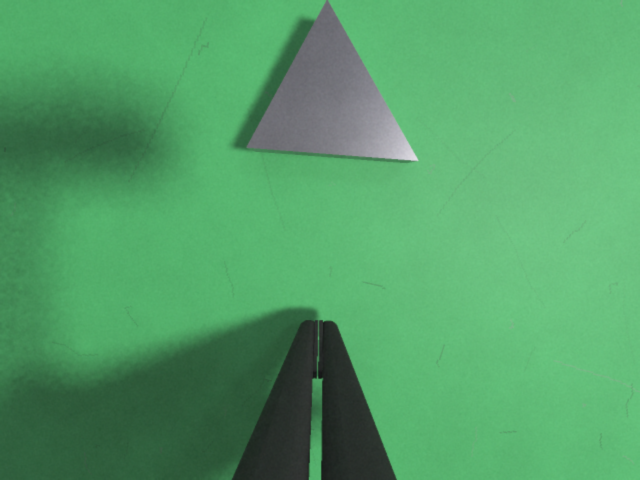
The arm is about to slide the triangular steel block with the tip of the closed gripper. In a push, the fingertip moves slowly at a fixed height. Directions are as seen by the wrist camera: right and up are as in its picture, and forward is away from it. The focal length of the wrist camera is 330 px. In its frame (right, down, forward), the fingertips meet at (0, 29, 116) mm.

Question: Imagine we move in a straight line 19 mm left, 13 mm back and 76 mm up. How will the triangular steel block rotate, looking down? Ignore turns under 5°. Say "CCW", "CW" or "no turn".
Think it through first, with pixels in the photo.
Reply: The push goes from (318, 323) to (257, 91).
In the photo, it goes mostly up.
The center of mass is at (330, 109).
The push's line passes left of the center of mass.
Pushing up, left of the center of mass, turns it clockwise.
Answer: CW

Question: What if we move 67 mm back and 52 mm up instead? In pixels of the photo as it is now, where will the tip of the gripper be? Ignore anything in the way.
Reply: (317, 83)

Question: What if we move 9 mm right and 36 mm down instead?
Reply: (343, 426)
